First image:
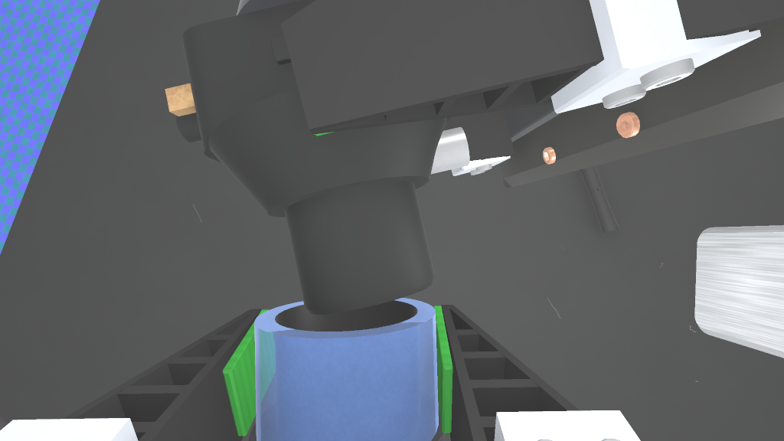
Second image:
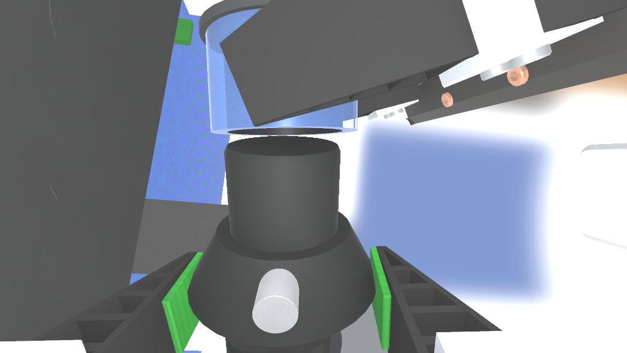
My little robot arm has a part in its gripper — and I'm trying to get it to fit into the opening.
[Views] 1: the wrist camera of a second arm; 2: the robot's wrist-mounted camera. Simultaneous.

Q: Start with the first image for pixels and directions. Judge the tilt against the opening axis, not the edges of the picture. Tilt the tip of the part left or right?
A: Left
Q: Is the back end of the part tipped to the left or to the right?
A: left
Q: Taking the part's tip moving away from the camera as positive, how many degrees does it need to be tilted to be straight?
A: 3.1°
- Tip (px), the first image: (372, 295)
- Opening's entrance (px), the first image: (348, 311)
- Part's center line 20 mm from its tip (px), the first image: (354, 213)
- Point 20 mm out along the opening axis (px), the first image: (346, 226)
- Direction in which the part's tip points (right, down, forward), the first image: [0.22, 0.97, -0.05]
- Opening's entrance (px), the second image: (286, 132)
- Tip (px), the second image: (283, 144)
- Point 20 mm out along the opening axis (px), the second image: (288, 200)
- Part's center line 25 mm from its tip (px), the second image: (285, 227)
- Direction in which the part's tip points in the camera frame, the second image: [0.02, -0.96, -0.29]
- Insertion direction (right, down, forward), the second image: [-0.02, -1.00, -0.09]
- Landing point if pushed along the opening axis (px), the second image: (283, 130)
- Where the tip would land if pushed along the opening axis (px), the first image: (372, 310)
